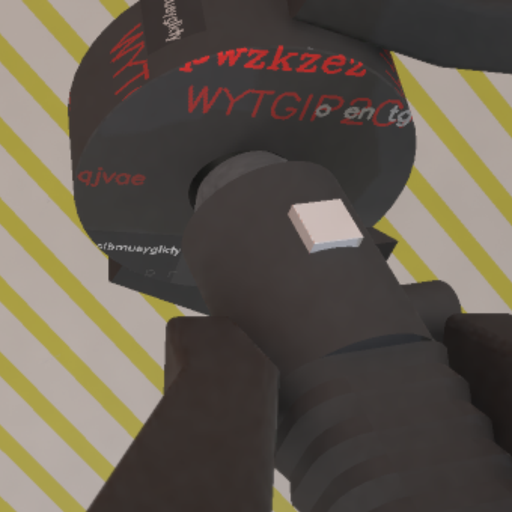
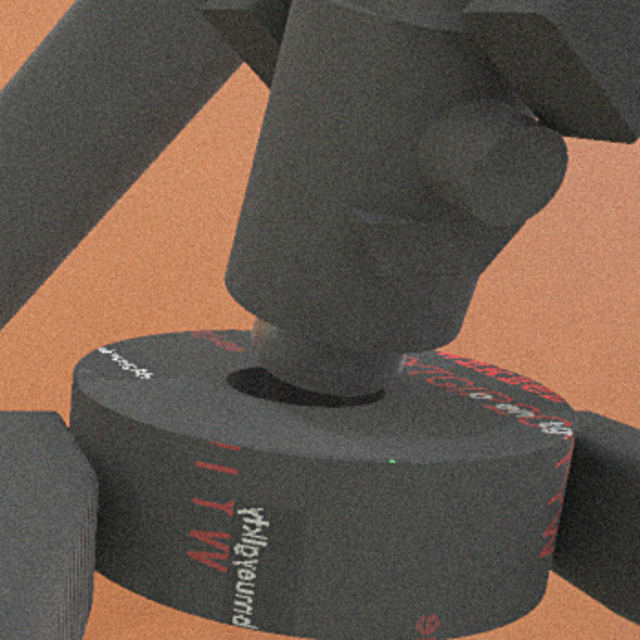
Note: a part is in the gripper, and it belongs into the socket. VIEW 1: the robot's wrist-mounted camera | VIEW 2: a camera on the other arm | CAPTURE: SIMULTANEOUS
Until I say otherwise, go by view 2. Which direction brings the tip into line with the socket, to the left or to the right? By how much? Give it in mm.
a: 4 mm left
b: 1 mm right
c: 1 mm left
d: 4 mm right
c

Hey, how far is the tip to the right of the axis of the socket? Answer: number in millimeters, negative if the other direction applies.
1

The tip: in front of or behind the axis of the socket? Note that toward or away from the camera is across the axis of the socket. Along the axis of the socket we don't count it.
behind

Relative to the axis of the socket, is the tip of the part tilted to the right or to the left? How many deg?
8° left

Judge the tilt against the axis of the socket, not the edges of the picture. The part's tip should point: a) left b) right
b

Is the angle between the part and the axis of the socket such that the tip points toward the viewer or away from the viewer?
away

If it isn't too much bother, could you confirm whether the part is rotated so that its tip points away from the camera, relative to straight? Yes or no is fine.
Yes
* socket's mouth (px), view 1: [242, 188]
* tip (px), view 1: [240, 184]
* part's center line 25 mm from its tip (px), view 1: [317, 330]
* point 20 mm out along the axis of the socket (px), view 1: [264, 303]
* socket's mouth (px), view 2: [304, 385]
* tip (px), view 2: [320, 365]
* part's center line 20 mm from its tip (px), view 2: [380, 164]
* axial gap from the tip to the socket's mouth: 2 mm
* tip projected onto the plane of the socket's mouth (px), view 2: [318, 381]
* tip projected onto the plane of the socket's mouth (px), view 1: [238, 176]

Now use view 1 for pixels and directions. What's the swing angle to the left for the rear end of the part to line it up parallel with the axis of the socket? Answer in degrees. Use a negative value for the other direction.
13

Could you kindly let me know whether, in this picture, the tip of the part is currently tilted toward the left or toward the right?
The tip is tilted toward the left.
